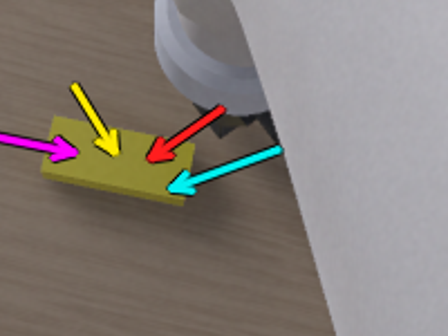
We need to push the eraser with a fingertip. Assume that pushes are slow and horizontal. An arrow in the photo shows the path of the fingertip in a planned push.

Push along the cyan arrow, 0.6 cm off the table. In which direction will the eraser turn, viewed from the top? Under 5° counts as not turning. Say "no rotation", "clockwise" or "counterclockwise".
clockwise

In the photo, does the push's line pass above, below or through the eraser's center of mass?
Below it

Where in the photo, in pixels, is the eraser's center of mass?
(118, 160)

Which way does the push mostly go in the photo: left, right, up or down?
left

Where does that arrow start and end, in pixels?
From (278, 149) to (172, 188)
